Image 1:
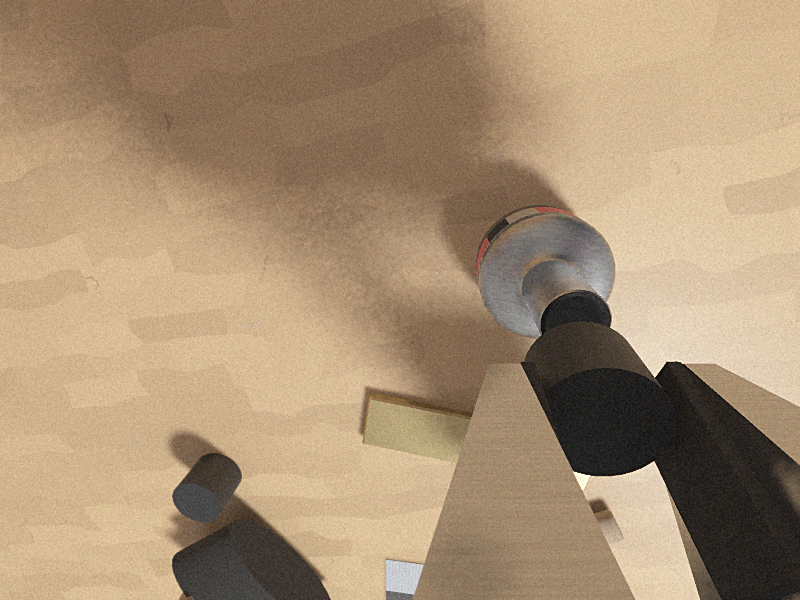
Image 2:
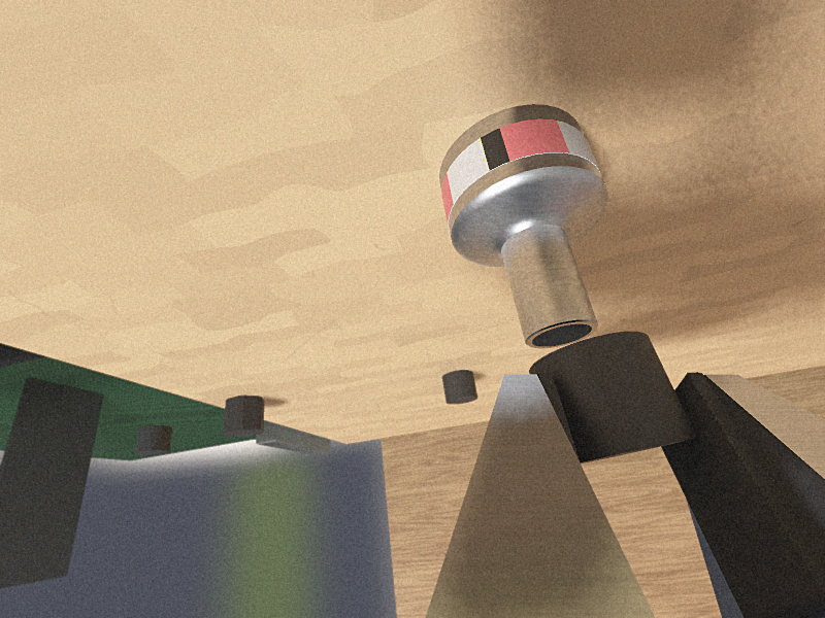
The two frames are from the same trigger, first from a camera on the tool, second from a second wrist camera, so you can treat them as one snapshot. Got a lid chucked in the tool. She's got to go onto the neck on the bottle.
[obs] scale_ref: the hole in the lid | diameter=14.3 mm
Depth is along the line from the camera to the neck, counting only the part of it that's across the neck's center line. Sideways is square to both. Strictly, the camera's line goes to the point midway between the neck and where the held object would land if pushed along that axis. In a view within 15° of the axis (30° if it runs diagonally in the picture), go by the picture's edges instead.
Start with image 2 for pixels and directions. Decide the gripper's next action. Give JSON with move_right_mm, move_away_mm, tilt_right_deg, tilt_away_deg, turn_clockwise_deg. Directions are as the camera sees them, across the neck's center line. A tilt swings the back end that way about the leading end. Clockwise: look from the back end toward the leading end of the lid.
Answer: {"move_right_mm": -2.7, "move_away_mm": 5.4, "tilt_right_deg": -3, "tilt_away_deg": -1, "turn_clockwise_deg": 0}
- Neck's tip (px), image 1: [575, 322]
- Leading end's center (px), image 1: [577, 368]
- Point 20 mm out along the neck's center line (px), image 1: [619, 386]
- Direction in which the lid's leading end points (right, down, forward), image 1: [0.19, -0.36, 0.91]
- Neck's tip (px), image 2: [561, 336]
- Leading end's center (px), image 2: [585, 354]
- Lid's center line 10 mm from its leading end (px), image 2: [611, 420]
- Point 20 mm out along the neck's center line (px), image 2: [598, 458]
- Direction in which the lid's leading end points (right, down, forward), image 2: [-0.19, -0.88, 0.43]
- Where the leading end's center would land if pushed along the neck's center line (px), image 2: [574, 321]
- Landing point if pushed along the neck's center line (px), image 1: [568, 352]
